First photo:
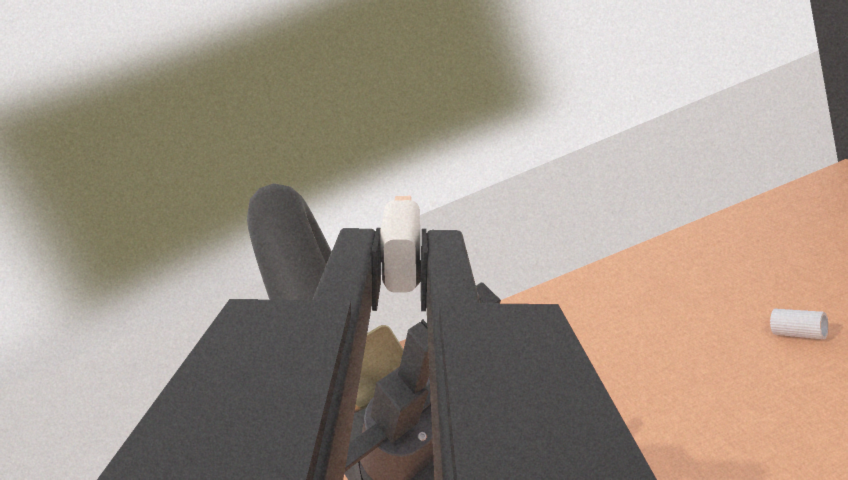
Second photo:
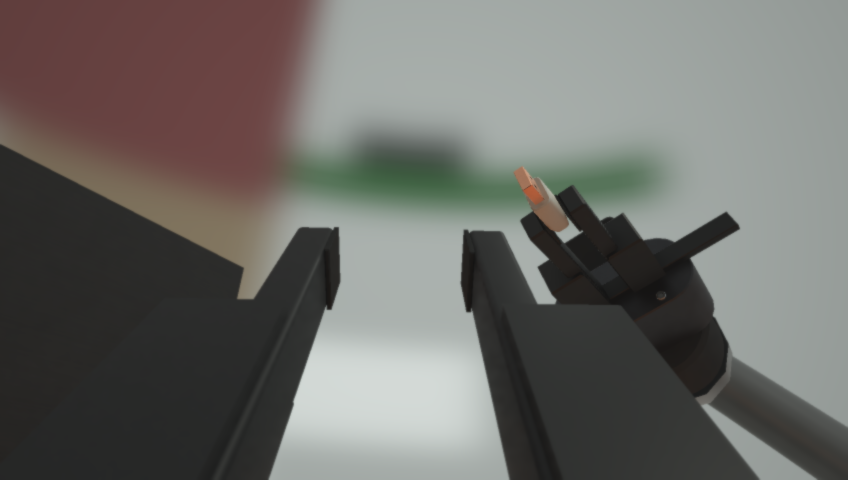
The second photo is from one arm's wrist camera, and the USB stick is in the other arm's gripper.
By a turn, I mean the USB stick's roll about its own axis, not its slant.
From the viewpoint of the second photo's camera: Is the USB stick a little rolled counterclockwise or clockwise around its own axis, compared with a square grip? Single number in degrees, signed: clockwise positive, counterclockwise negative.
2.1

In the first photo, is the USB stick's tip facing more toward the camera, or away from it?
Away

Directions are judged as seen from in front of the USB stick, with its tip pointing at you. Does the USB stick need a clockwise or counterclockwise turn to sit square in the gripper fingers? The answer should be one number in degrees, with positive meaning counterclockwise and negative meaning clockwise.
2.1
